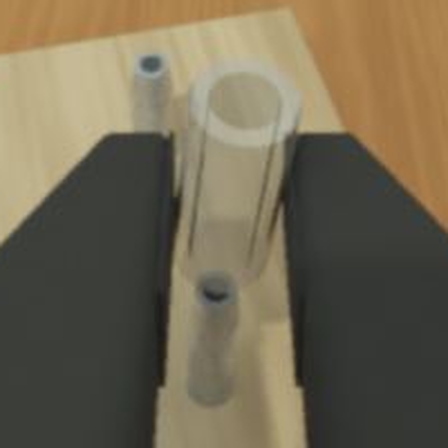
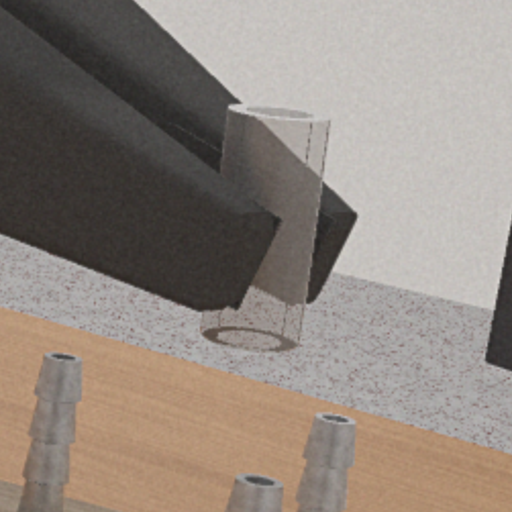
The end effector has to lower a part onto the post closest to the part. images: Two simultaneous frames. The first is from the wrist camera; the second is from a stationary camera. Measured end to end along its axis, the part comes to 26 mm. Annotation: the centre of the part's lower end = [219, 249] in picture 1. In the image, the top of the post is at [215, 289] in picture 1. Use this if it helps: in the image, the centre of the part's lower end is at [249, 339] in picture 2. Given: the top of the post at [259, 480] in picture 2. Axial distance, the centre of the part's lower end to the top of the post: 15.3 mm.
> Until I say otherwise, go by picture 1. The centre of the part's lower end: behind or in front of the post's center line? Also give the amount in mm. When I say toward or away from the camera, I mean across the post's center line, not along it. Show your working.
Picture 1: bottom at [219, 249], post at [215, 289]
Picture 2: bottom at [249, 339], post at [259, 480]
Let g be the gap along the axis, d the offset away from picture 1's camera, and s the offset to the right in picture 1
s ≈ 0.2 mm
In picture 1 it looks 4.3 mm out along the axis: 0.51 g + 0.86 d = 4.3
In picture 2 it looks 15.3 mm out along the axis: 0.97 g - 0.13 d - 0.23 s = 15.3
Solving: g = 15.3 mm, d = -4.1 mm
Final answer: In front, 4.1 mm
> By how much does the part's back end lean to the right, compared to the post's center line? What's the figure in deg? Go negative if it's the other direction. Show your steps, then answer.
Bottom at [219, 249]
20 mm back along its center line: [239, 137]
If it were straight, that would be at [226, 136]
The difference has a component of 12.9 px to the right
At about 9.99 px/mm, that's 12.9 / 9.99 = 1.3 mm
Its back end leans asin(1.3 / 20) = 4° that way, so its bottom points to the left
Final answer: 4
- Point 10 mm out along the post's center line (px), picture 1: [218, 243]
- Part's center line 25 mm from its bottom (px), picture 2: [278, 118]
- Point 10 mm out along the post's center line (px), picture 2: [274, 394]
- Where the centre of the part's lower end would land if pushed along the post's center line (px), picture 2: [227, 470]
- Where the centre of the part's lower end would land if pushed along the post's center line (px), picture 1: [215, 321]
